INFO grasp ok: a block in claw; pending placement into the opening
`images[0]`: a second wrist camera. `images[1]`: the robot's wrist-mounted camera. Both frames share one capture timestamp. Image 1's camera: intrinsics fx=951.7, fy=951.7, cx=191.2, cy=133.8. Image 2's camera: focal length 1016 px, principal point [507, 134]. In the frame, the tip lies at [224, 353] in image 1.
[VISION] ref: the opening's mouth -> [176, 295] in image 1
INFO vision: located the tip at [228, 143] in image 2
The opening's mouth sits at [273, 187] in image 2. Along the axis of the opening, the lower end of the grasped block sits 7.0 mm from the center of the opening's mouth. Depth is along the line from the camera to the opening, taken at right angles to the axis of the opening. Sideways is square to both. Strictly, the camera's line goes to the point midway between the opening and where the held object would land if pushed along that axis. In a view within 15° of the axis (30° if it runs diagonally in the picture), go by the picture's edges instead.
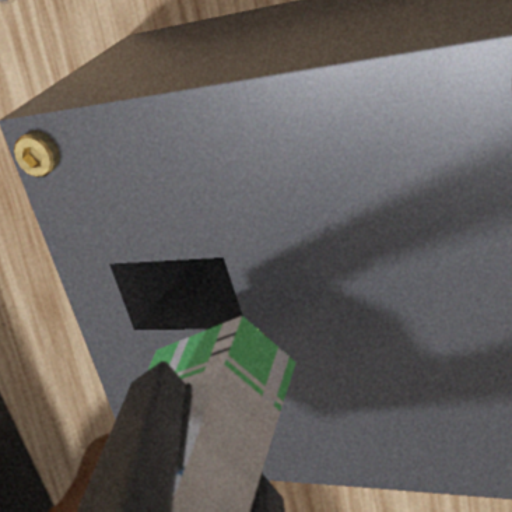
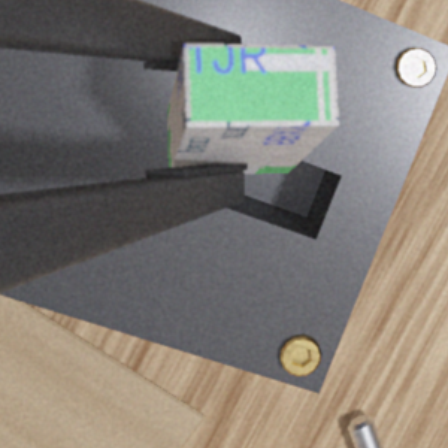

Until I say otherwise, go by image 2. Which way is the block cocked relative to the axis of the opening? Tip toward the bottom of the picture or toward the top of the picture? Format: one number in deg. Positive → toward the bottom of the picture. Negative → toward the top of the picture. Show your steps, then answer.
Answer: Tip at [228, 143]
30 mm back along its center line: [253, 101]
If it were straight, that would be at [226, 165]
The difference has a component of 62.7 px toward the top of the picture
At about 7.86 px/mm, that's 62.7 / 7.86 = 8.0 mm
Its back end leans asin(8.0 / 30) = 15° that way, so its tip points toward the bottom of the picture
Final answer: 15

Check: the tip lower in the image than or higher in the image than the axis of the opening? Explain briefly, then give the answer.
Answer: Tip at [228, 143], opening at [273, 187]
Gap along the axis ≈ 7.0 mm
Pushed straight in, it lands at [228, 139]
Its miss has a component of 49.8 px toward the top of the picture
Scale that way ≈ 6.12 px/mm
Offset = 49.8 / 6.12 = 8.1 mm
Final answer: higher

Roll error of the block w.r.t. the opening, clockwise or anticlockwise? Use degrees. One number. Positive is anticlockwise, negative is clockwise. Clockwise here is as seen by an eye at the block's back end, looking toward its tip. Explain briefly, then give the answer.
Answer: Across its tip, its midline runs from [171, 144] to [283, 142]
Matched to the opening, that would run from [175, 123] to [280, 162]
So it's rolled about 22° anticlockwise
Final answer: 22

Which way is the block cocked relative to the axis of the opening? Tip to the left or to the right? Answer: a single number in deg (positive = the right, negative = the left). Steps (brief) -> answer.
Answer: Tip at [228, 143]
30 mm back along its center line: [253, 101]
If it were straight, that would be at [226, 165]
The difference has a component of 28.2 px to the right
At about 8.15 px/mm, that's 28.2 / 8.15 = 3.5 mm
Its back end leans asin(3.5 / 30) = 7° that way, so its tip points to the left
Final answer: -7
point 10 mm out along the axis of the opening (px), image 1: [143, 335]
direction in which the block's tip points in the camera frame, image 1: [0.33, -0.65, 0.68]
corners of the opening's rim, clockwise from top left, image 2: [229, 133], [342, 175], [316, 240], [203, 200]
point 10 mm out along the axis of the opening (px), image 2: [276, 196]
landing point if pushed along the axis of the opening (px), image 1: [245, 323]
